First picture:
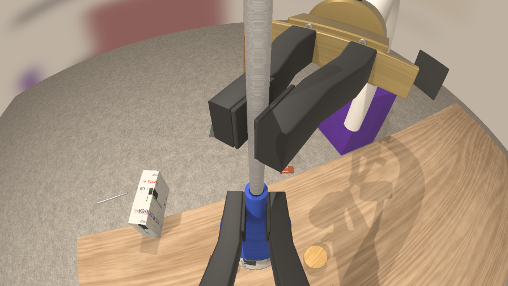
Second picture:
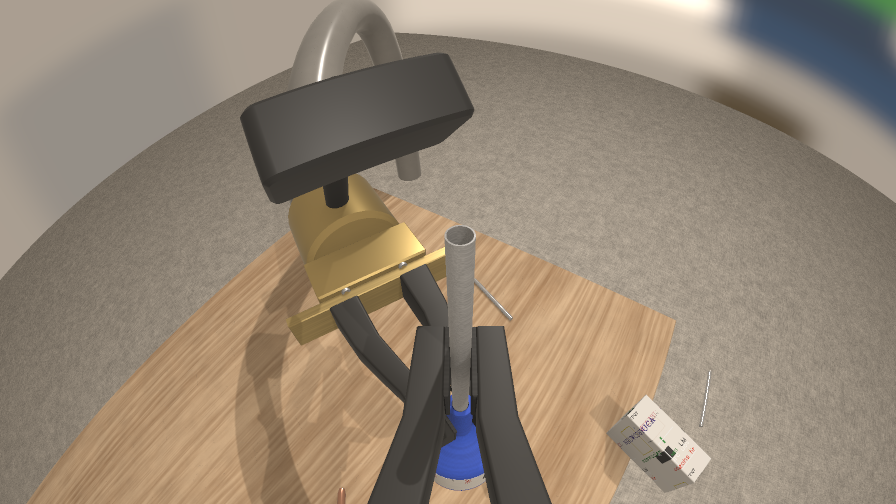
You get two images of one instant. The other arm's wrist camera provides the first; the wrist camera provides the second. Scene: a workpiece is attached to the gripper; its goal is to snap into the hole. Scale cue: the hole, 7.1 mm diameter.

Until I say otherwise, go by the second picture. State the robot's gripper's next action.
It's lined up and straight, so slide it straight in.
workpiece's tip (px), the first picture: (256, 189)
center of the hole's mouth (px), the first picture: (256, 190)
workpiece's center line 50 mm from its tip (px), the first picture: (257, 97)
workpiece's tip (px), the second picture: (460, 404)
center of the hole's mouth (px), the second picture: (460, 403)
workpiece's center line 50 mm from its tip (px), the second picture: (460, 342)
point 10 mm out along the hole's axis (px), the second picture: (460, 394)
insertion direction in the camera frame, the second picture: [0.03, 0.70, 0.71]
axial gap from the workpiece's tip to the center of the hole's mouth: 0 mm
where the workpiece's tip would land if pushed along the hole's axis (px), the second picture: (460, 404)
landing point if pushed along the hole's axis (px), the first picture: (256, 189)

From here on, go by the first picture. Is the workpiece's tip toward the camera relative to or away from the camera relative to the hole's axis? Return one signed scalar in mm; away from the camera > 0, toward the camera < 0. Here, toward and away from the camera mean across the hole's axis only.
0
